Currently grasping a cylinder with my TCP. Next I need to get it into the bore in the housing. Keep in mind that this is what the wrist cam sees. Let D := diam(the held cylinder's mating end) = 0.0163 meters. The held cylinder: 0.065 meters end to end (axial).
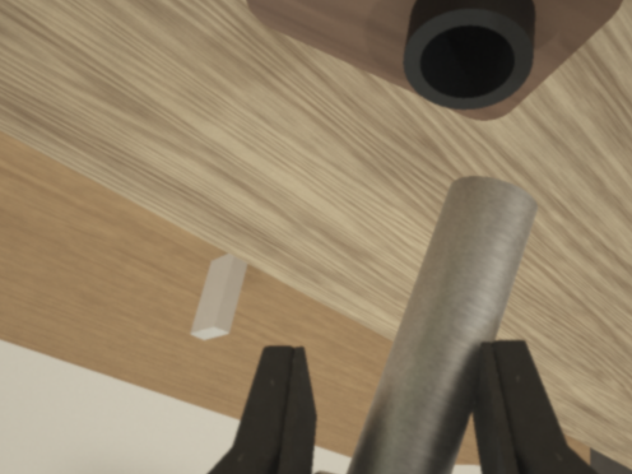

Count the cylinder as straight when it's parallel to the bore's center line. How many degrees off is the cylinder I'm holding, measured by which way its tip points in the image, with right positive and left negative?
12.7°
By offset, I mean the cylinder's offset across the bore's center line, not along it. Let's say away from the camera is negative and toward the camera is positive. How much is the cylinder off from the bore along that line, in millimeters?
-11 mm
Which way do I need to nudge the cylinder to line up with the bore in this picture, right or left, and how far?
Left, 7 mm
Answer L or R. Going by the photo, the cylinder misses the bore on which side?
R
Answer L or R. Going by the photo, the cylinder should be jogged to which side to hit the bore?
L
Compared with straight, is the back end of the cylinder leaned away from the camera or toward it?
Away from the camera
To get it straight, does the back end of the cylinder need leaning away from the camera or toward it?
Toward the camera
